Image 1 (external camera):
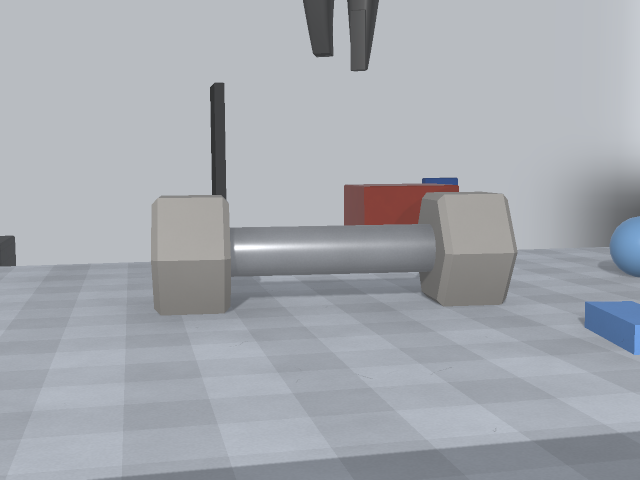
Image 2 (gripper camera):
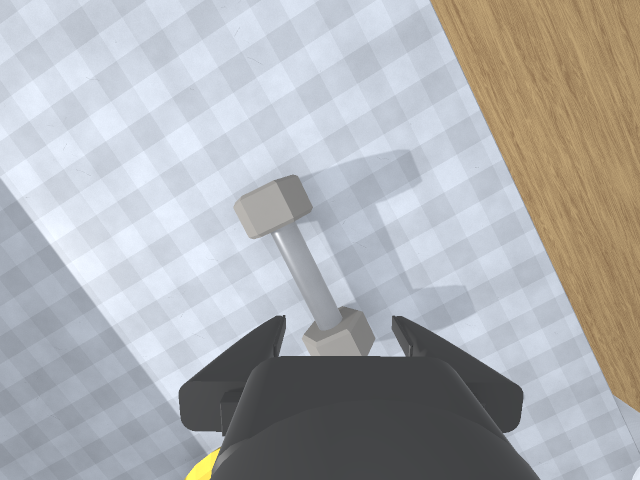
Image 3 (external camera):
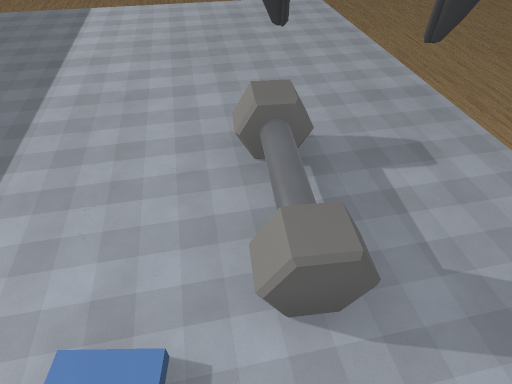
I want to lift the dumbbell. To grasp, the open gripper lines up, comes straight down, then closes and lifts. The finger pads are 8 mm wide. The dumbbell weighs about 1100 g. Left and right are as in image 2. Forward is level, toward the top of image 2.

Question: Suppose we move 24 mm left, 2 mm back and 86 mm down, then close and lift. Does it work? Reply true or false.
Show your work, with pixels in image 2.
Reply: Open fingertips: (271, 279) and (340, 279)
Their height above the table: 34 mm
Way in: clear.
The fingers overlap it by 5 mm from their tips.
They meet a corner or a slope.
That's too steep for friction to hold.
Answer: false
